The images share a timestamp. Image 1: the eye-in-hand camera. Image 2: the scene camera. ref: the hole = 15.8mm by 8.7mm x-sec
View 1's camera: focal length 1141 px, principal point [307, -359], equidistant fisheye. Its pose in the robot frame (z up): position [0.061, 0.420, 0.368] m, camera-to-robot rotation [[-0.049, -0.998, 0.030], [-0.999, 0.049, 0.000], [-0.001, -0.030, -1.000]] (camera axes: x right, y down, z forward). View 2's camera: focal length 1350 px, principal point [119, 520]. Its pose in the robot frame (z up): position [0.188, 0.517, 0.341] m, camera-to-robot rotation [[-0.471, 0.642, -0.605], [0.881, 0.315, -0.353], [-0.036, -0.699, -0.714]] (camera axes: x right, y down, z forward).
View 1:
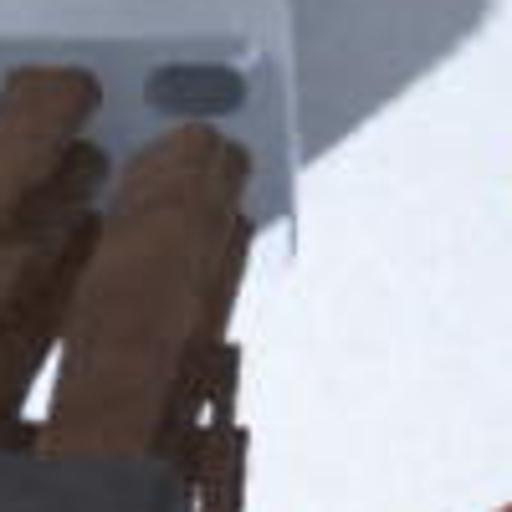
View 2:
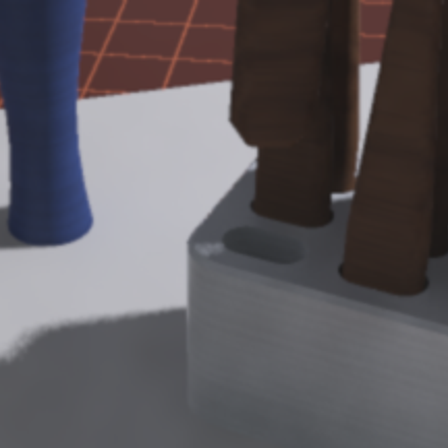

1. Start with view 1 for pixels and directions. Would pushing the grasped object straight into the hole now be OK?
No. Tilt the grasped object's back end 4 degrees nearer to the camera, pivoting on its leading end. Turn it 31 degrees clockwise, as seen from its back end. Then guide it straight in.
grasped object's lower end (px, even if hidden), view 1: [179, 143]
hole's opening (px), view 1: [194, 91]
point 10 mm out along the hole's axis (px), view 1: [188, 115]
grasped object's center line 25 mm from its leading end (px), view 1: [152, 238]
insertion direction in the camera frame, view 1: [0.00, 0.03, 1.00]
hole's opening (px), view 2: [264, 244]
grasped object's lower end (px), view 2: [269, 141]
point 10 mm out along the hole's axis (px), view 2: [266, 196]
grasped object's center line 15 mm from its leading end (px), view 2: [278, 55]
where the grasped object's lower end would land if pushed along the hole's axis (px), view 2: [264, 245]
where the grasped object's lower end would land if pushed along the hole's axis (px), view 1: [194, 90]
